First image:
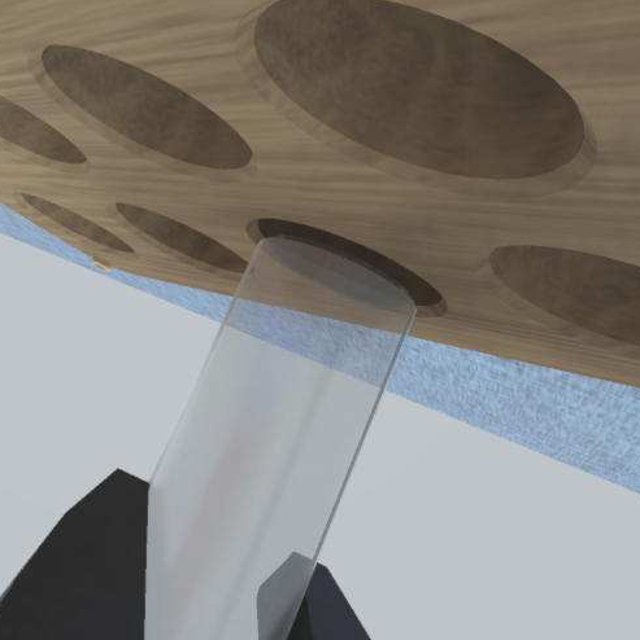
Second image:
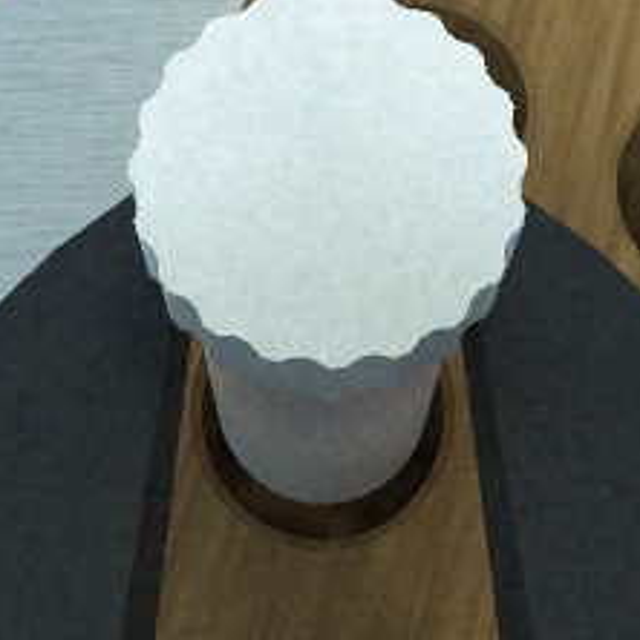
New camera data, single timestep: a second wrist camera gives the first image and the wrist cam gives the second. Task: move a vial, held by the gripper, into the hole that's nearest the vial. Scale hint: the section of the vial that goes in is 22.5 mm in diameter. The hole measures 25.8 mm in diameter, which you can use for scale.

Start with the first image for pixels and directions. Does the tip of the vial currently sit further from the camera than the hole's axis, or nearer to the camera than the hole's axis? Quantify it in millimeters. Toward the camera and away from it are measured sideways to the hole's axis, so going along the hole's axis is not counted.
1 mm further
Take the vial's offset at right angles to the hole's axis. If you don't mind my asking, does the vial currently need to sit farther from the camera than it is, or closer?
closer
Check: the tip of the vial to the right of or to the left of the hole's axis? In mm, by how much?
1 mm left
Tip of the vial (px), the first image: (337, 271)
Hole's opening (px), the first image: (343, 269)
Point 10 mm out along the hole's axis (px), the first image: (314, 338)
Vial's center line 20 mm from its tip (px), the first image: (277, 411)
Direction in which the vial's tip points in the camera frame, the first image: [0.43, -0.86, 0.28]
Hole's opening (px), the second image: (322, 405)
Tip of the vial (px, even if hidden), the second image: (322, 391)
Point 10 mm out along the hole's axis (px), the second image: (322, 381)
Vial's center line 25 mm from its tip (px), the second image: (324, 325)
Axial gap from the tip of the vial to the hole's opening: 0 mm
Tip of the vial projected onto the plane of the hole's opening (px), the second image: (322, 392)
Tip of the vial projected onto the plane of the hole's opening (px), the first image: (338, 270)
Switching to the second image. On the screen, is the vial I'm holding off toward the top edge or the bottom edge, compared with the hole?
top
